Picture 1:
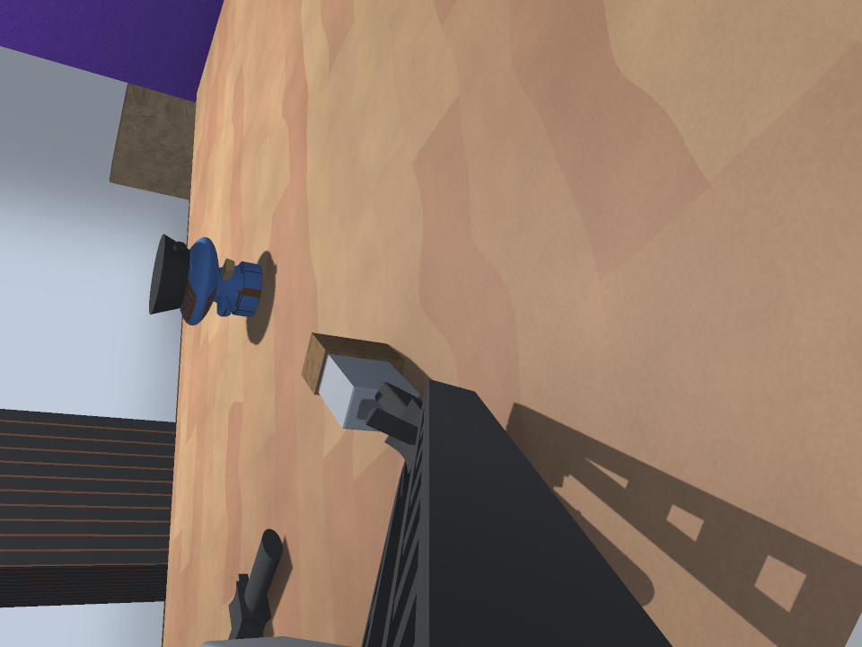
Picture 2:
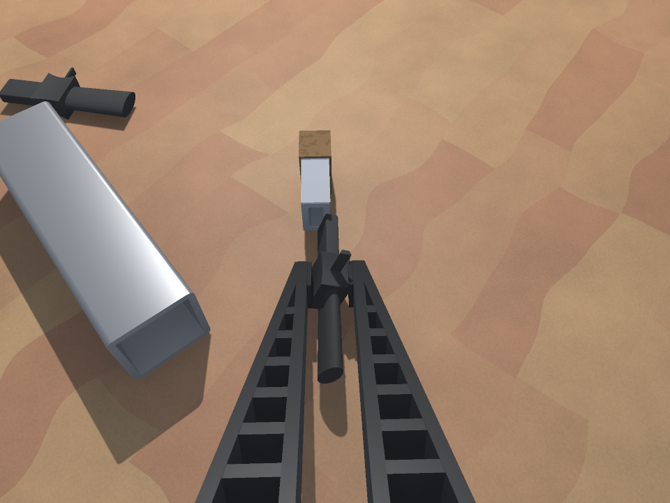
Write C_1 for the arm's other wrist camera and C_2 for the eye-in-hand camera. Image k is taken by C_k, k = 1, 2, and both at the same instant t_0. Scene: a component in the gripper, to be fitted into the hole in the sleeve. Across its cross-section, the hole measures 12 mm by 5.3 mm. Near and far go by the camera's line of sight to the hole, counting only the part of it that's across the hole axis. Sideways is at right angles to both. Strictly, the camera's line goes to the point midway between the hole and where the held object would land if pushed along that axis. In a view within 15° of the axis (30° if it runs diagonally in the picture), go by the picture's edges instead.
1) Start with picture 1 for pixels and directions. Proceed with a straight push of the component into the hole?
No. Turn the component 18° counterclockwise, as seen from its rear end. Shift the component 4.8 mm left and 0.7 mm to the far side. Then slide it straight in.
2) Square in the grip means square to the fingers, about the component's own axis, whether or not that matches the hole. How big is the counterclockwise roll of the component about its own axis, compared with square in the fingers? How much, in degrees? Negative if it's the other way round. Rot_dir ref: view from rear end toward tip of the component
-18
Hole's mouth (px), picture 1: (382, 411)
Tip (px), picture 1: (397, 398)
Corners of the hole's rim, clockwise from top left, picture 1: (362, 399), (407, 404), (401, 423), (356, 419)
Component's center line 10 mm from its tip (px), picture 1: (413, 416)
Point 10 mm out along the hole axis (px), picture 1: (397, 430)
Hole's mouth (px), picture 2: (316, 217)
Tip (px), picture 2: (327, 222)
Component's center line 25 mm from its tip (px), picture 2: (328, 279)
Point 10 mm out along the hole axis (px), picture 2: (316, 239)
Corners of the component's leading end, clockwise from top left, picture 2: (326, 213), (337, 215), (328, 231), (317, 229)
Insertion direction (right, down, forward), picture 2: [-0.03, -0.84, 0.54]
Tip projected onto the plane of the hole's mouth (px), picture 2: (327, 221)
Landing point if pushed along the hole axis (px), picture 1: (396, 396)
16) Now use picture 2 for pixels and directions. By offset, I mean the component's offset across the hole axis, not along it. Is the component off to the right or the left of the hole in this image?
The right
